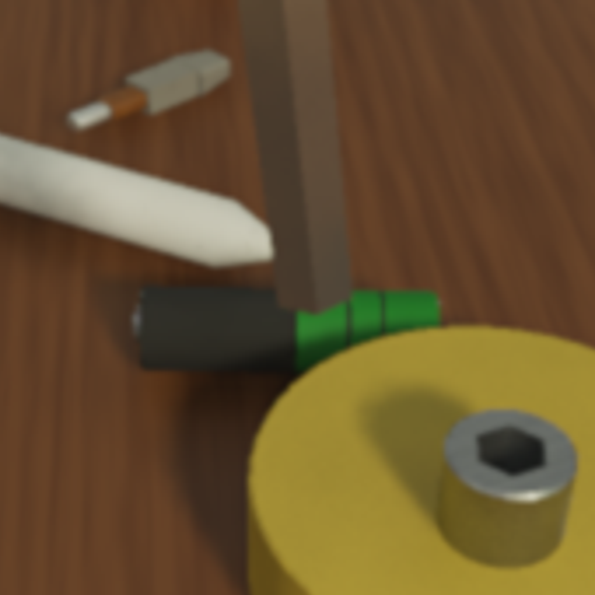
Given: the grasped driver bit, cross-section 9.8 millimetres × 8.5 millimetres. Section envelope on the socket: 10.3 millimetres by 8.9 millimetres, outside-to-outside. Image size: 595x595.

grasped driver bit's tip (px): (313, 292)
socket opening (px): (511, 450)
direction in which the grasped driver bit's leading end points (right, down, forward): [0.06, 0.75, 0.66]
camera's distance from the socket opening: 18.8 cm
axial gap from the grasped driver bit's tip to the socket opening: 26.5 mm
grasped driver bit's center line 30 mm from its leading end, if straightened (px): (323, 53)
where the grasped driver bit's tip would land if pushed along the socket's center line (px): (306, 464)

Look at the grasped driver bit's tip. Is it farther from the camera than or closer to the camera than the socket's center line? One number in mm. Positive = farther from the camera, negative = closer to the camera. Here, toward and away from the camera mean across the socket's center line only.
-6.7

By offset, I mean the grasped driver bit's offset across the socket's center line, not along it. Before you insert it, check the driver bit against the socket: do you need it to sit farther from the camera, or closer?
Farther

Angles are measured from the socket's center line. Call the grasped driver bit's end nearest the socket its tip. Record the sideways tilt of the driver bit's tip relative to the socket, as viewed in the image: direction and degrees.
Right, 7°

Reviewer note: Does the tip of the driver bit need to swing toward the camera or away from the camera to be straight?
The tip needs to swing 4° toward the camera.

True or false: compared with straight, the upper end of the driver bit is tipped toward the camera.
True

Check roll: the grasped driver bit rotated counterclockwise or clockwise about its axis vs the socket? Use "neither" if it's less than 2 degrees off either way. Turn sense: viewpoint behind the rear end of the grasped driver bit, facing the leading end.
counterclockwise

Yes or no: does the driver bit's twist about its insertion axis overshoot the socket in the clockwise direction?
No
